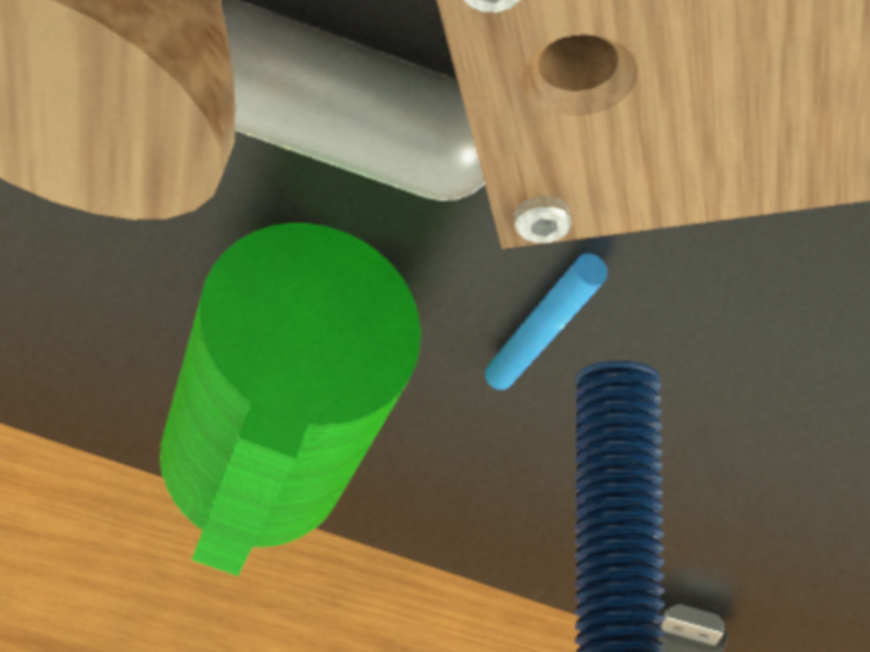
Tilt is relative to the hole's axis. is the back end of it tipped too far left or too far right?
left
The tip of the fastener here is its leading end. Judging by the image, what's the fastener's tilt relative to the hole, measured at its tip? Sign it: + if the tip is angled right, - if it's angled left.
5°
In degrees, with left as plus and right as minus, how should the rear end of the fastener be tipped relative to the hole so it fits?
-5°
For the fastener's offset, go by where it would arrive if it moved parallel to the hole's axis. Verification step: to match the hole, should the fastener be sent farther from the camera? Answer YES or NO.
YES
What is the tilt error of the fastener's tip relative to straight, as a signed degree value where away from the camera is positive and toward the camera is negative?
-8°
